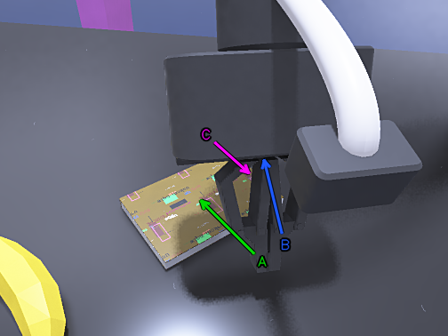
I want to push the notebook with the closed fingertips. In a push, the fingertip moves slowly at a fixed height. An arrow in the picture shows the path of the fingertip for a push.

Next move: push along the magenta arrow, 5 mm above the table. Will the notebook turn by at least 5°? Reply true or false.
true
